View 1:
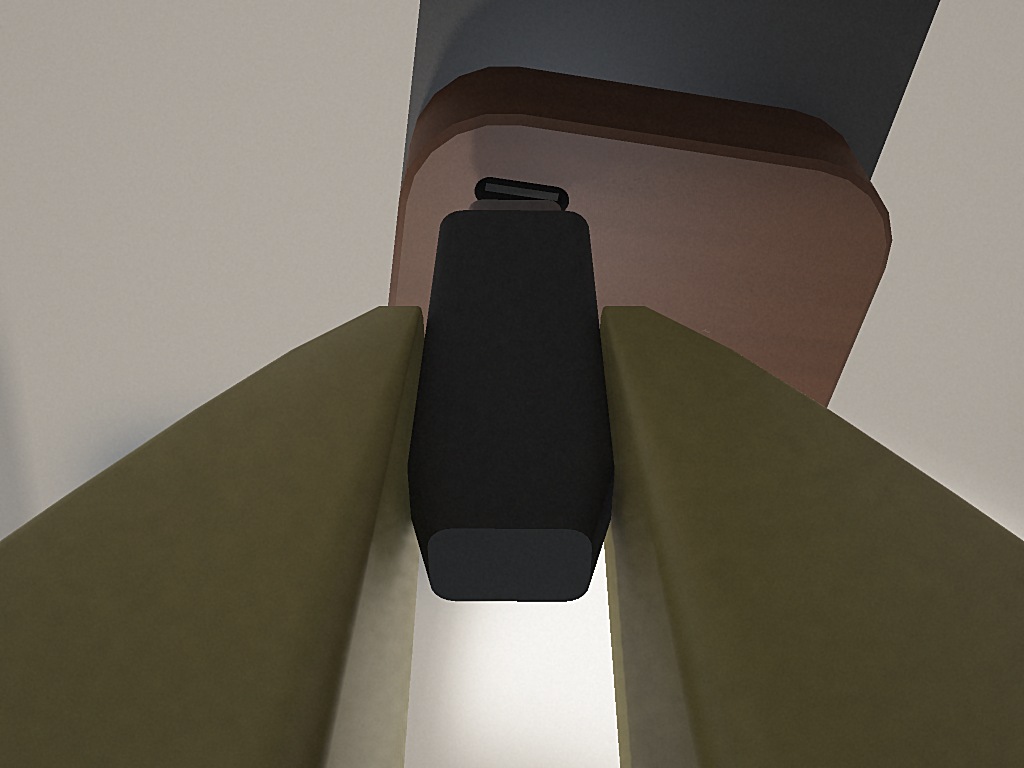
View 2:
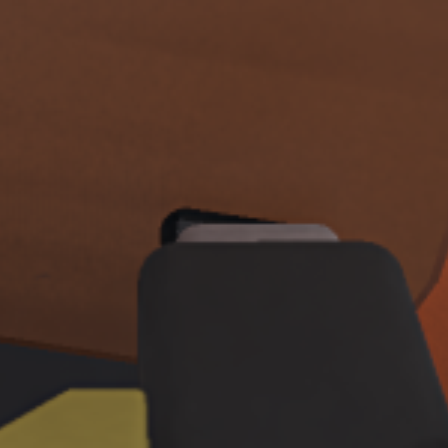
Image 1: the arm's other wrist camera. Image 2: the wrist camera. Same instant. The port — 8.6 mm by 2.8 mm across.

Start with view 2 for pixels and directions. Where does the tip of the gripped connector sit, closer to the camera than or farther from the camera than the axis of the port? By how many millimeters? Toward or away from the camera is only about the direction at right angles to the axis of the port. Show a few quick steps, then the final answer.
View 2: tip at (257,246), port at (242,244)
View 1: tip at (514,211), port at (521,196)
Let g be the gap along the axis, d the offset away from view 2's camera, and s the offset to the right in view 2
s ≈ 0.7 mm
In view 2 it looks 0.2 mm out along the axis: 0.44 g + 0.9 d - 0.01 s = 0.2
In view 1 it looks 1.3 mm out along the axis: 0.44 g - 0.89 d + 0.13 s = 1.3
Solving: g = 1.6 mm, d = -0.6 mm
=> 0.6 mm closer
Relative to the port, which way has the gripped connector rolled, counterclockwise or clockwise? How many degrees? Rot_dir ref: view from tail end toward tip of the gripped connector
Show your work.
Across its tip, its midline runs from (175,247) to (338,246)
Matched to the port, that would run from (176,234) to (337,259)
So it's rolled about 9° counterclockwise
=> 9° counterclockwise
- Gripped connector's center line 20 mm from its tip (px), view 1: (513,335)
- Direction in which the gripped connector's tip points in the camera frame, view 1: [0.01, -0.59, 0.81]
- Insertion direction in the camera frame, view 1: [0.00, -0.59, 0.81]
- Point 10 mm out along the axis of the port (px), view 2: (257,349)
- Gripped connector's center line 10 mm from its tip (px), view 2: (276,354)
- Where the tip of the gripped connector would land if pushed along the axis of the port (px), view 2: (254,230)
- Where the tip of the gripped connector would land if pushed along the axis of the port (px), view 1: (514,202)
